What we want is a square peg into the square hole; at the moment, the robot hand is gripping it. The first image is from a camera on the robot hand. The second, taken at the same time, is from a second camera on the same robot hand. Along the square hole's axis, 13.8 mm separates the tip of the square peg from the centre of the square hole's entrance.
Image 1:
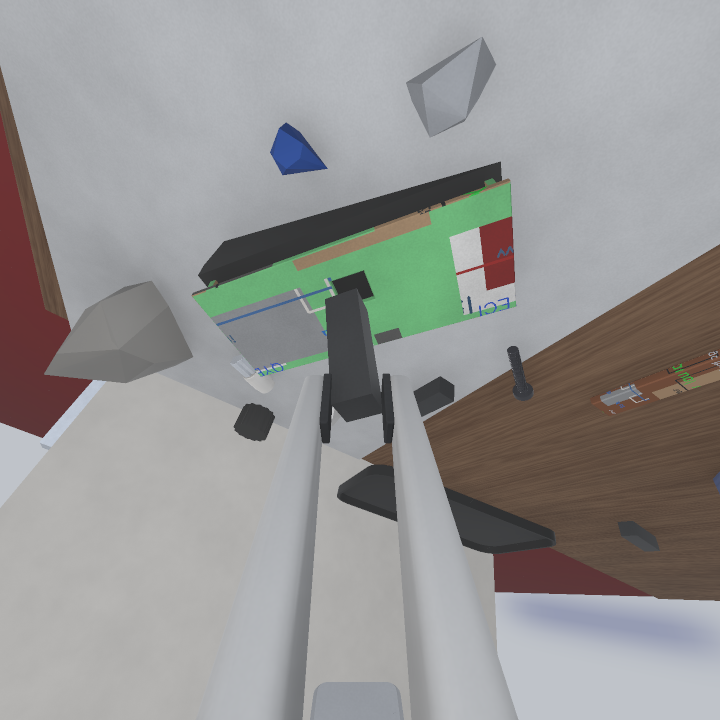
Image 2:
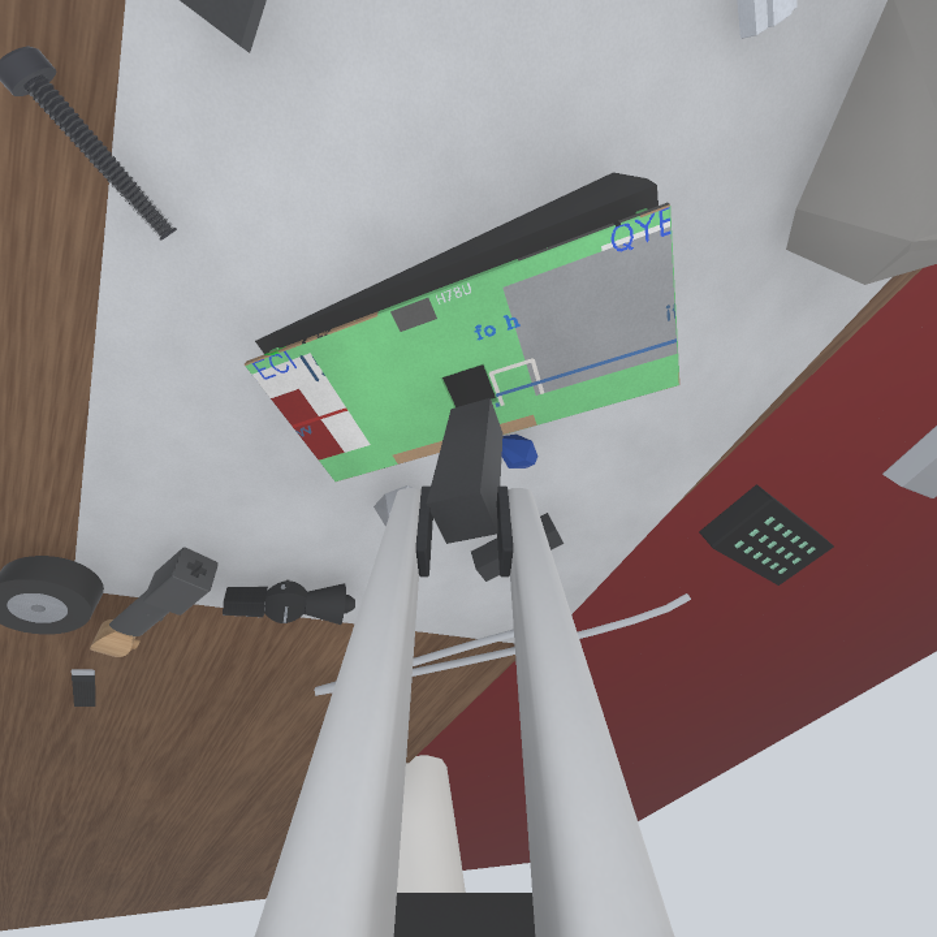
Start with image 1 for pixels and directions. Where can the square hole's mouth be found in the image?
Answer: (353, 290)
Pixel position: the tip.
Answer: (346, 305)
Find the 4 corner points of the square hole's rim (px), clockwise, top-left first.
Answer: (330, 282), (363, 271), (375, 299), (343, 309)
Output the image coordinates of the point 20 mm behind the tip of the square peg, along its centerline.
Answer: (351, 343)
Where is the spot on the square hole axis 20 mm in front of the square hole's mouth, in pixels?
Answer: (353, 320)
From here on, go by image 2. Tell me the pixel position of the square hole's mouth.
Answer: (469, 390)
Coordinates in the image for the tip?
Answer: (477, 421)
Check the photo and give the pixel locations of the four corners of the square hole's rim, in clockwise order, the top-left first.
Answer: (440, 378), (483, 365), (497, 401), (456, 413)
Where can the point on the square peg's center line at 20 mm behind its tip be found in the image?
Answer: (472, 455)
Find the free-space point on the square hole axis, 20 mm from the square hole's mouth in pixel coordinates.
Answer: (469, 426)
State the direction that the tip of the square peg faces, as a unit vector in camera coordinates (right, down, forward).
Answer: [0.10, -0.58, 0.81]
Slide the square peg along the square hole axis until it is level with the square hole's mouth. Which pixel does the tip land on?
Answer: (476, 397)
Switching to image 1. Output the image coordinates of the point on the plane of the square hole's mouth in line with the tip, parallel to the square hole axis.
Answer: (347, 285)
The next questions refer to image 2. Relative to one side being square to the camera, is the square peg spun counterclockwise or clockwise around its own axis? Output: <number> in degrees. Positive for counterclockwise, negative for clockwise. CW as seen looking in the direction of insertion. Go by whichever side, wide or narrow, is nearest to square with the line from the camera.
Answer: 26.3
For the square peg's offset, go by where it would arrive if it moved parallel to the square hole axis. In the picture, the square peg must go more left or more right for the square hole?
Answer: More left
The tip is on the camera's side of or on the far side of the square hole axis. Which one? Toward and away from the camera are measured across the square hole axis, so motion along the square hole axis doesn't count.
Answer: far side
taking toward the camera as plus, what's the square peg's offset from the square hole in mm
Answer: -2.7 mm
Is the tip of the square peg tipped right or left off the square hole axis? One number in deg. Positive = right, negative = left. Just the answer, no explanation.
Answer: 4.8
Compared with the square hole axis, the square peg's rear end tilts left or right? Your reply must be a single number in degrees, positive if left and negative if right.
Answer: 4.8
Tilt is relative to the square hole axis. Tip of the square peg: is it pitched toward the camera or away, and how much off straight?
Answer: Away, 7.1°
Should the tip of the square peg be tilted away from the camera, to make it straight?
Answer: No
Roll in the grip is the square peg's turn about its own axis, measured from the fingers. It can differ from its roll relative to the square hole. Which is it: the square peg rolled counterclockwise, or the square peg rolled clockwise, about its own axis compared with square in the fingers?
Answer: counterclockwise
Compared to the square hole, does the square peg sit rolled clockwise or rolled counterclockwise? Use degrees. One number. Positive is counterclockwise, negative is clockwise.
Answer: -0.2
